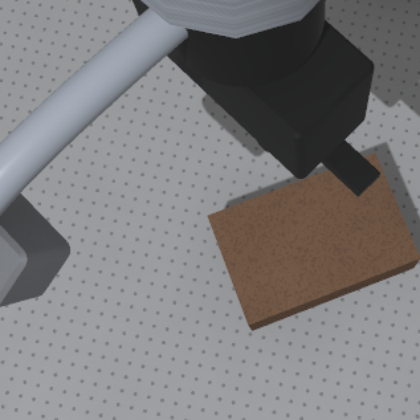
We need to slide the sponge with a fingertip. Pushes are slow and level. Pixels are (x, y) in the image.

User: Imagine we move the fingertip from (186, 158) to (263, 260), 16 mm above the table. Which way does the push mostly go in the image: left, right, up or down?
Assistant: down

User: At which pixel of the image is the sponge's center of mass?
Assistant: (313, 242)

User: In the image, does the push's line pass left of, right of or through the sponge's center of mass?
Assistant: Left of it

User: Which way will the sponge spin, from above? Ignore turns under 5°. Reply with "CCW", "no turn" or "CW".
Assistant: CCW
